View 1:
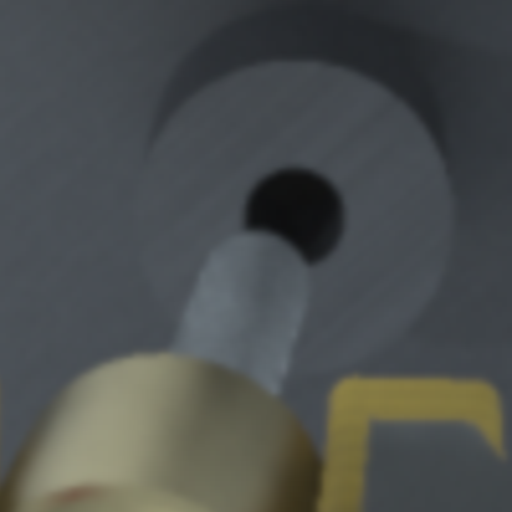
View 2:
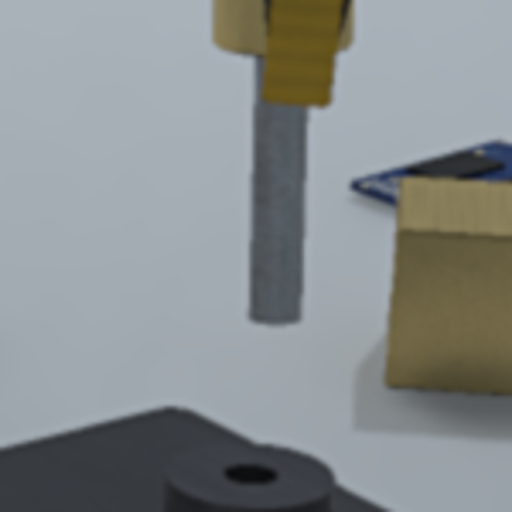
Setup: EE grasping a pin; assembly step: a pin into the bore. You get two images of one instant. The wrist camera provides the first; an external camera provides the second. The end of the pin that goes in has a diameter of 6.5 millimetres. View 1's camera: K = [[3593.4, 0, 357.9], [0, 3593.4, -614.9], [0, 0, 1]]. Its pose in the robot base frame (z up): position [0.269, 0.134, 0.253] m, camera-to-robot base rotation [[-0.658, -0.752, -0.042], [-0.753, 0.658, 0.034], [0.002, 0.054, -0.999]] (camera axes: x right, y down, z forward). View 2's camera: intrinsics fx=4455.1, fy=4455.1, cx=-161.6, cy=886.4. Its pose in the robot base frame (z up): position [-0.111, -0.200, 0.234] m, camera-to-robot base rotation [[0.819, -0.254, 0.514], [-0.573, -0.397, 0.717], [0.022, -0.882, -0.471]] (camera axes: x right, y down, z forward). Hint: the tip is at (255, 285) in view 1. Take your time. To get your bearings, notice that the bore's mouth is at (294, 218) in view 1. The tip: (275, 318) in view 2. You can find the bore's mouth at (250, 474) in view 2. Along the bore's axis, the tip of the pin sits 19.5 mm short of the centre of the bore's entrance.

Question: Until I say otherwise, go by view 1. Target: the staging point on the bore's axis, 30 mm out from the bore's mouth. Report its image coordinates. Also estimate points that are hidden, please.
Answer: (286, 369)
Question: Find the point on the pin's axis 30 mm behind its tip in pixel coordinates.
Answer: (180, 487)
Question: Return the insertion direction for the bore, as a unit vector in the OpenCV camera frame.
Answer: [0.00, -0.05, 1.00]
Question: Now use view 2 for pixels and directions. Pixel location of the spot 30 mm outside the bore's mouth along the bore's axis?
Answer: (267, 240)
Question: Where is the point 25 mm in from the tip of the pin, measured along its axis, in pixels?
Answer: (280, 112)
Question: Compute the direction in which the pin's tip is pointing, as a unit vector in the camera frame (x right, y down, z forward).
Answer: [0.01, 0.93, 0.38]
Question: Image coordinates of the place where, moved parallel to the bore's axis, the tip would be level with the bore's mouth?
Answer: (264, 469)
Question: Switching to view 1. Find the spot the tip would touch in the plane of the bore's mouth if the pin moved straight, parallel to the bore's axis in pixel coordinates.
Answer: (263, 193)
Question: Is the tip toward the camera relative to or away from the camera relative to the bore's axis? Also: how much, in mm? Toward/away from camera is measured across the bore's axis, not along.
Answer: Toward, 1 mm
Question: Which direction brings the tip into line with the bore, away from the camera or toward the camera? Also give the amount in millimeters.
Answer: Away, 1 mm
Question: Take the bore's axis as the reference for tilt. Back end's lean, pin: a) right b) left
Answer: b
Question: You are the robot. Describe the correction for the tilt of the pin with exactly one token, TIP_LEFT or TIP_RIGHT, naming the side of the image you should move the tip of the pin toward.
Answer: TIP_LEFT
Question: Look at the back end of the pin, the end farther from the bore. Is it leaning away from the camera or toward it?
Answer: Away
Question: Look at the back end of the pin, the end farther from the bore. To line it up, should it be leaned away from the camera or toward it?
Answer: Toward it
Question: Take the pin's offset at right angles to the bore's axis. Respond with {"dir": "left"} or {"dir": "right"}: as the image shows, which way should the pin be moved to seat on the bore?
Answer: {"dir": "right"}
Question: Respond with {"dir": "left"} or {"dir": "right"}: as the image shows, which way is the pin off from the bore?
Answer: {"dir": "left"}
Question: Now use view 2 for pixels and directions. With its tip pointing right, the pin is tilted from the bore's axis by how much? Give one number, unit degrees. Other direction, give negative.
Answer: 2
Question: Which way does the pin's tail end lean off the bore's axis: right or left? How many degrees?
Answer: Left, 2°
